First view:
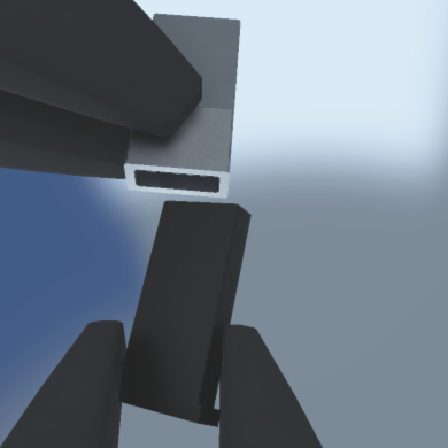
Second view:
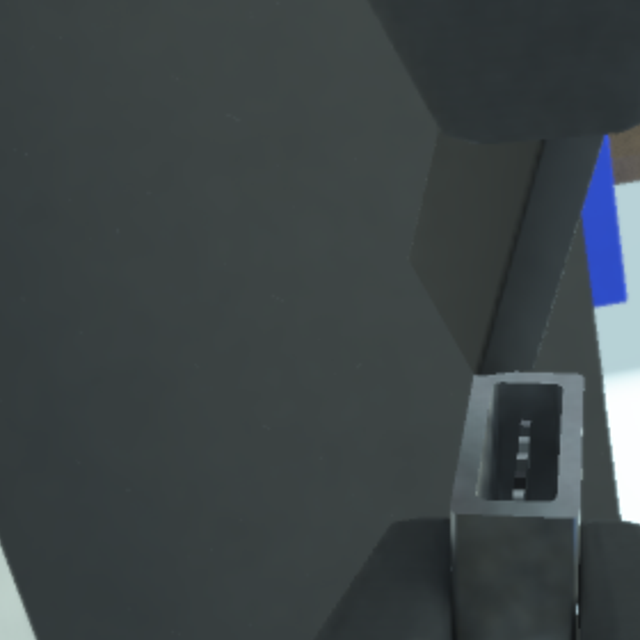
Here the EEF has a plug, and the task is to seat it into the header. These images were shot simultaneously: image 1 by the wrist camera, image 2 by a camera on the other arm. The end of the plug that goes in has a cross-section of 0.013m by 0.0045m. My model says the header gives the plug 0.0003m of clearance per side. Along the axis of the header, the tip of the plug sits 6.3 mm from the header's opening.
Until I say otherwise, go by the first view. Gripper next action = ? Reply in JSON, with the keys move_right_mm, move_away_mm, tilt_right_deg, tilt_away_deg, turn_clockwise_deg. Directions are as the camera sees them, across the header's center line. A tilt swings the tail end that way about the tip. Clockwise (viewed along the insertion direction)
{"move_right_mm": -5.0, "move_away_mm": 4.4, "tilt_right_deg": 7, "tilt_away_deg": -14, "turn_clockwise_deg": 29}
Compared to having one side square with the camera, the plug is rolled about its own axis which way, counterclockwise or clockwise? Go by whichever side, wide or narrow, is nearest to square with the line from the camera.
counterclockwise
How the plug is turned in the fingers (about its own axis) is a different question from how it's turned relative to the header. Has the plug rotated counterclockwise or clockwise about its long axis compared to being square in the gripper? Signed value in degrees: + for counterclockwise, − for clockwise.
31
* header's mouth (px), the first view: (176, 181)
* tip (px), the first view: (207, 206)
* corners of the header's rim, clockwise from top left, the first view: (133, 169), (220, 176), (218, 193), (135, 186)
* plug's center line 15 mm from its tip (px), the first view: (183, 310)
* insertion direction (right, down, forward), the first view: [0.09, -0.78, 0.62]
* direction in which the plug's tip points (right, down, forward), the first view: [0.22, -0.89, 0.41]
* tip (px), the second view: (468, 313)
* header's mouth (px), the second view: (522, 437)
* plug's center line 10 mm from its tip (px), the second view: (499, 193)
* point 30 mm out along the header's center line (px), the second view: (525, 1)
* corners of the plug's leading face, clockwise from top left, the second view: (405, 259), (462, 255), (535, 372), (474, 380)
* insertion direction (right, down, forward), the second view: [-0.01, 0.94, 0.34]
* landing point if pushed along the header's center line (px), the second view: (468, 392)
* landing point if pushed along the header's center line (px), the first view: (210, 170)
